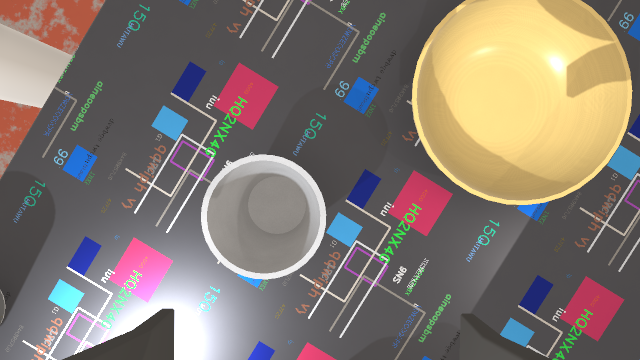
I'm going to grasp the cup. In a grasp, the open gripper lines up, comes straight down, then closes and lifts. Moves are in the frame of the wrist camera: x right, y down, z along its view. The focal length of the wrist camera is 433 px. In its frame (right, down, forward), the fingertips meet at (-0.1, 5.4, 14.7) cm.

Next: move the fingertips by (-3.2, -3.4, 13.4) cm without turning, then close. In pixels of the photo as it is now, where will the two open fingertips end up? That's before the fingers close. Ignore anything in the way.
(193, 209) and (343, 211)

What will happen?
It's held firmly, and lifts cleanly.
